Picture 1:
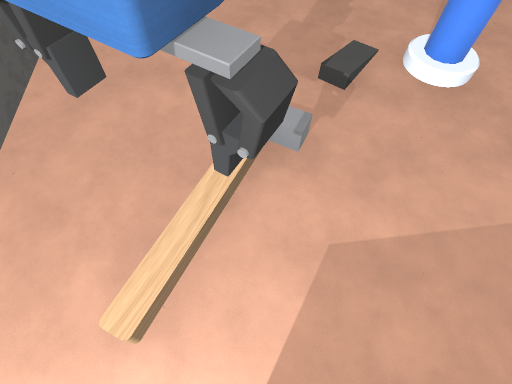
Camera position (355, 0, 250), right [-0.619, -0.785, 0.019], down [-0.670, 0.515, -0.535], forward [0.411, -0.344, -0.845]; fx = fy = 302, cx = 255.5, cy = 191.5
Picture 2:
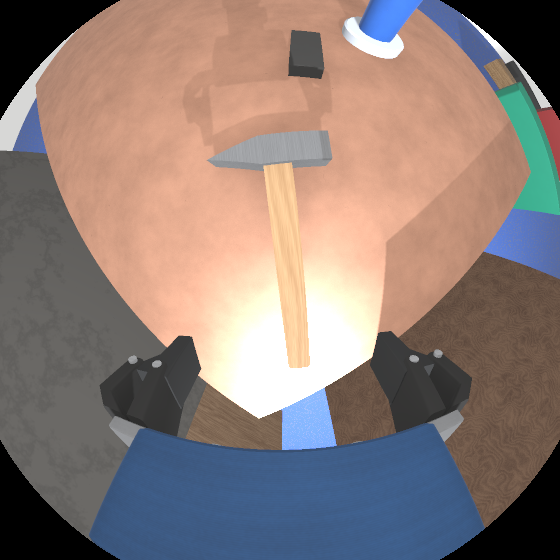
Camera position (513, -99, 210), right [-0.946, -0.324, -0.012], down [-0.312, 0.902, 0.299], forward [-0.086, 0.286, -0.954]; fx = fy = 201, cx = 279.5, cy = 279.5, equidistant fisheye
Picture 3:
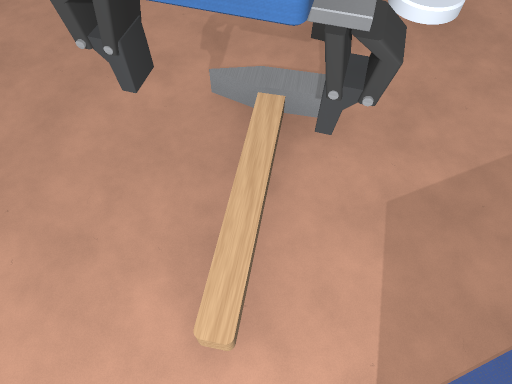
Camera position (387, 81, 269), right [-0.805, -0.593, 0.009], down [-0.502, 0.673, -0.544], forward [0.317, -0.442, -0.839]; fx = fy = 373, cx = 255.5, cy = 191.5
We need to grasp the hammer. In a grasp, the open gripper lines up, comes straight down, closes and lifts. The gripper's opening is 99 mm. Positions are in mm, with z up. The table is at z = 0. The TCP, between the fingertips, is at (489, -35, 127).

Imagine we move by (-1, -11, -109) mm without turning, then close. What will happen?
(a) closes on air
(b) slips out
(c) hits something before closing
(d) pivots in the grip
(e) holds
d
